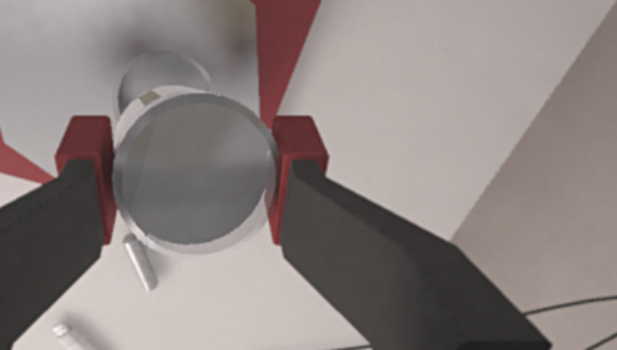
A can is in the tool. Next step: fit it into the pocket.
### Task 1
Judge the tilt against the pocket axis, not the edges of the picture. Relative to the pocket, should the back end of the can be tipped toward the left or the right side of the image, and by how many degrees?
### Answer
Toward the left side, 6 degrees
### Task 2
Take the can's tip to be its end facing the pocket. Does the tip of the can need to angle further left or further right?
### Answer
Further right
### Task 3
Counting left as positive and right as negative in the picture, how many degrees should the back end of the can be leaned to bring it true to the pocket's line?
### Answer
6°
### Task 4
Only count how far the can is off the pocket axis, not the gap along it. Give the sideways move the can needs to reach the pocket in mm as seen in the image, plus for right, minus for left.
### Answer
-4.6 mm
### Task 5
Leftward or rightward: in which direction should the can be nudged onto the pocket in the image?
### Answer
Leftward
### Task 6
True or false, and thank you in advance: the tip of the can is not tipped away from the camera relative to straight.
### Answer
False
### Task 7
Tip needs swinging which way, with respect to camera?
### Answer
Toward the camera.
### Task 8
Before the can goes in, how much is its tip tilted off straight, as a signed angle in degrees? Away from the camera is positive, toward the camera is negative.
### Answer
+13°
